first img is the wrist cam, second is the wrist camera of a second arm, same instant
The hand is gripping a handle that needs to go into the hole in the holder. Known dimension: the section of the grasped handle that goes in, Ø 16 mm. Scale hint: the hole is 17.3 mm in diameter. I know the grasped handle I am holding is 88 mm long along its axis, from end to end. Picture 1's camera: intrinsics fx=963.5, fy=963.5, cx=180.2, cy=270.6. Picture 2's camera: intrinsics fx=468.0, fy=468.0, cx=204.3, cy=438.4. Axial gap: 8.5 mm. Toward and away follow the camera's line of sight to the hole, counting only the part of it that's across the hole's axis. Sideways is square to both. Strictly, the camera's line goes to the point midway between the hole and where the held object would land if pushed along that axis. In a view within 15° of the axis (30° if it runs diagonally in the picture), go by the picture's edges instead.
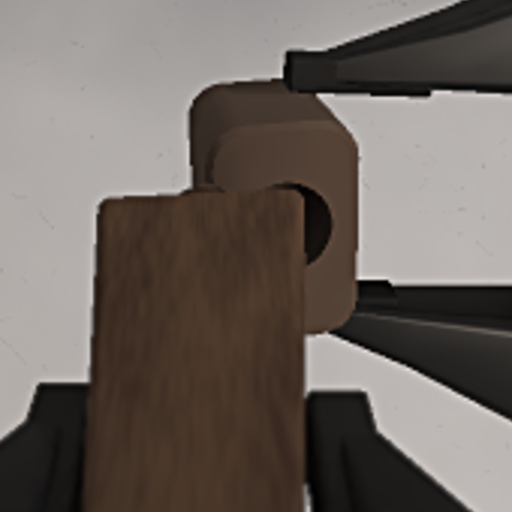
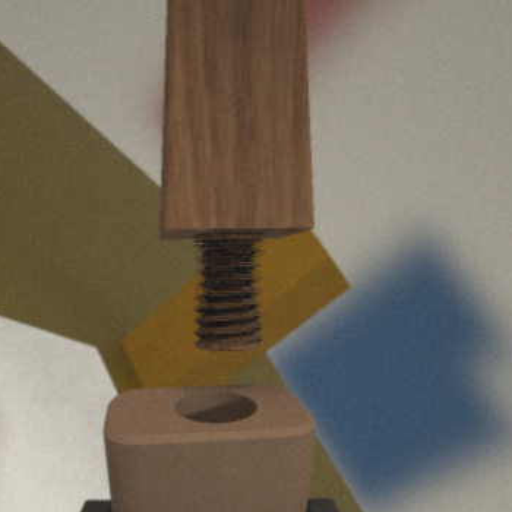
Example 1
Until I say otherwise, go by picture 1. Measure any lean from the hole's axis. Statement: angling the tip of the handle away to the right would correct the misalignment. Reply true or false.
false
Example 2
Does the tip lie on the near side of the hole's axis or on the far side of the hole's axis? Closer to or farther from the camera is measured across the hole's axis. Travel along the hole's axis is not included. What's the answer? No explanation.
near side
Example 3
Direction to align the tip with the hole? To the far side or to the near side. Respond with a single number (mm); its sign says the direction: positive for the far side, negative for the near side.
9.3
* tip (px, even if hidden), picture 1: [206, 228]
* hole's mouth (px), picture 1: [284, 228]
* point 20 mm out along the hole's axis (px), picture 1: [307, 274]
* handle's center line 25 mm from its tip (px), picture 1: [204, 292]
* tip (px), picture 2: [228, 346]
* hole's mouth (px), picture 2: [215, 406]
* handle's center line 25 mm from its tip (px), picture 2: [228, 226]
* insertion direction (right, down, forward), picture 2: [0.01, 0.90, 0.44]
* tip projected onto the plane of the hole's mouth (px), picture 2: [227, 381]
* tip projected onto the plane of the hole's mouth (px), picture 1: [200, 210]
